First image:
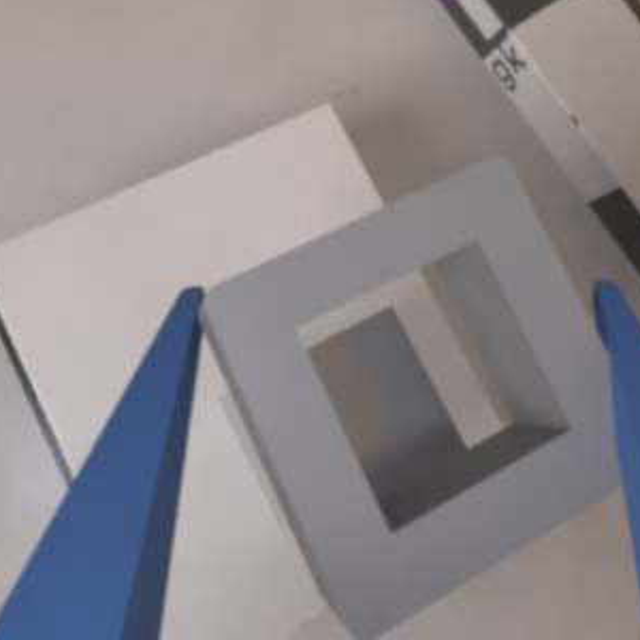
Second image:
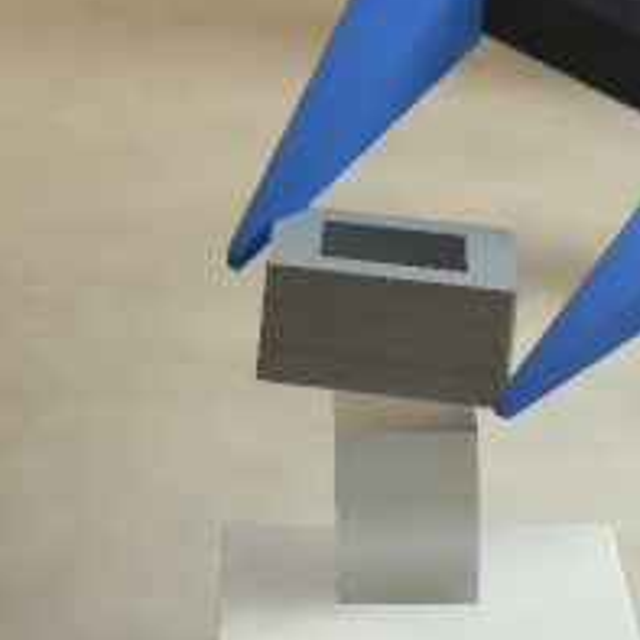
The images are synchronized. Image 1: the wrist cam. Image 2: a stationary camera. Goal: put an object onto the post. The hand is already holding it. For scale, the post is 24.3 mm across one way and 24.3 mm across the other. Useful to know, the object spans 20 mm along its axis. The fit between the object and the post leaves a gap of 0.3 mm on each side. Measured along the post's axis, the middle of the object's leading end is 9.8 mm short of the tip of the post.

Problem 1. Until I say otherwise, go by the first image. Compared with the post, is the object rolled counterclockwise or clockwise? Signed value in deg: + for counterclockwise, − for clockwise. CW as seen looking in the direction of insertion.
-2
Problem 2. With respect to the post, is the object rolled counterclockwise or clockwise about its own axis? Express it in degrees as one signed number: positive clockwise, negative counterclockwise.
2
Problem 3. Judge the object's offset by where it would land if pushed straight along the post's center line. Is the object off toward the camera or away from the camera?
away from the camera
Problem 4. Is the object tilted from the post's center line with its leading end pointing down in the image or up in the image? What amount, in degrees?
3° up
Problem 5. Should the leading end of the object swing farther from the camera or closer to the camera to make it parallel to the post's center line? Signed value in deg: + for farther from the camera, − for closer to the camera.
-6
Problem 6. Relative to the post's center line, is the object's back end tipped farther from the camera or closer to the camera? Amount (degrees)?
6° closer
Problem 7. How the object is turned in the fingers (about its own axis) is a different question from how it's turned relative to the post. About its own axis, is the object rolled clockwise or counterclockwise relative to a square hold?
Counterclockwise
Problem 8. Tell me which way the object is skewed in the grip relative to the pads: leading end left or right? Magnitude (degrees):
14° left
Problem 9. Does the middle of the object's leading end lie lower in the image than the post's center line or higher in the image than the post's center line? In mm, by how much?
4.0 mm higher
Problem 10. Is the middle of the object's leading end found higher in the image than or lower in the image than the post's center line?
Higher
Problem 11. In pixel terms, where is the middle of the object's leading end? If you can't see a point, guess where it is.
[396, 381]
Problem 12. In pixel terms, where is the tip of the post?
[362, 418]
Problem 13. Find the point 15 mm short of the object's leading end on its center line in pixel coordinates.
[424, 379]
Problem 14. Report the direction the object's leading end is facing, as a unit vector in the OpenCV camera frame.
[-0.20, 0.27, 0.94]
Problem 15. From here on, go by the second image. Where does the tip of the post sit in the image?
[404, 408]
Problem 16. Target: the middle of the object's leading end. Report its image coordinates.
[381, 359]
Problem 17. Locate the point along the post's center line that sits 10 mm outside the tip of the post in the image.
[403, 353]
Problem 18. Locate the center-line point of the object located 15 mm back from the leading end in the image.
[390, 275]
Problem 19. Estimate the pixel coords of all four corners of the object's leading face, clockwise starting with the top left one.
[266, 312], [500, 339], [506, 410], [254, 381]
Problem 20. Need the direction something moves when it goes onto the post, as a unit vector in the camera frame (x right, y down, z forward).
[0.03, 0.99, 0.16]
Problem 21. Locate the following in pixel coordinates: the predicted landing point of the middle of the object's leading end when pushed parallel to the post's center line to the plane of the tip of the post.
[382, 414]
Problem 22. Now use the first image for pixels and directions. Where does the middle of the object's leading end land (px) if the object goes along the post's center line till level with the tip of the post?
[374, 387]
